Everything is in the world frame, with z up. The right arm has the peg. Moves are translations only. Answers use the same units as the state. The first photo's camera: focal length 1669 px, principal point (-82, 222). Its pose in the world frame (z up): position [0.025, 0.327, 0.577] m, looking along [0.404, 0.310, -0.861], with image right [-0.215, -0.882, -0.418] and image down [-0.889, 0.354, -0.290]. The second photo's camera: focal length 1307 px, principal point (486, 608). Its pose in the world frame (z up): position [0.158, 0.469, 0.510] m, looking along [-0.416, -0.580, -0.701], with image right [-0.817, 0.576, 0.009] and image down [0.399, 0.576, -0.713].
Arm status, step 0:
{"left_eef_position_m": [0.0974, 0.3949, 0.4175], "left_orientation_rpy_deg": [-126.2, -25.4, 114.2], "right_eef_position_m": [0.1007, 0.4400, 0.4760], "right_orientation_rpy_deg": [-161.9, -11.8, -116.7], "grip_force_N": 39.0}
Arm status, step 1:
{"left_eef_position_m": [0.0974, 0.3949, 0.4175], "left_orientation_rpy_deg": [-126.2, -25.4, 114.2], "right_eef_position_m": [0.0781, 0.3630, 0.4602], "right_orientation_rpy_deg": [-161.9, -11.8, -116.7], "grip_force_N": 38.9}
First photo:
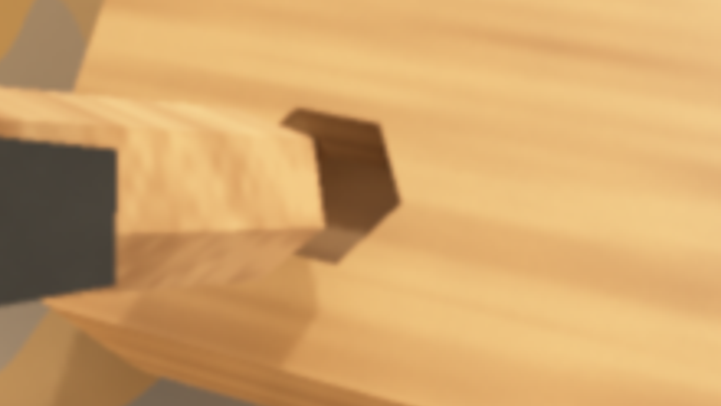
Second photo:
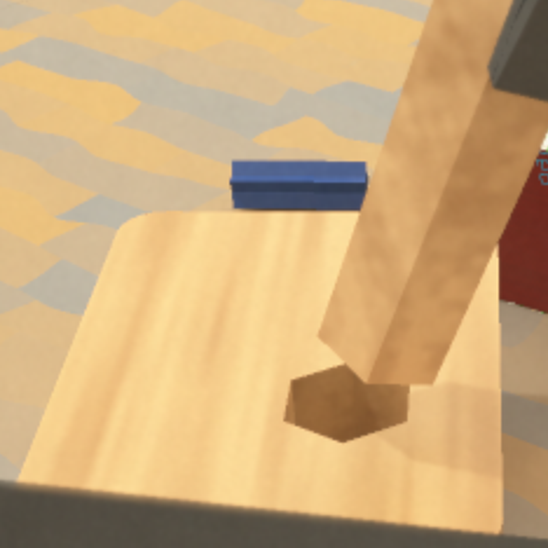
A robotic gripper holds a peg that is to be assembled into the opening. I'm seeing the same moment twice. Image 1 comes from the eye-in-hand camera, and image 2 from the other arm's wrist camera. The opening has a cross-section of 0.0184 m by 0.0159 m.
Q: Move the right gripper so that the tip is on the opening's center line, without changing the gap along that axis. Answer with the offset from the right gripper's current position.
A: [0.0028, -0.0054, 0.0000]
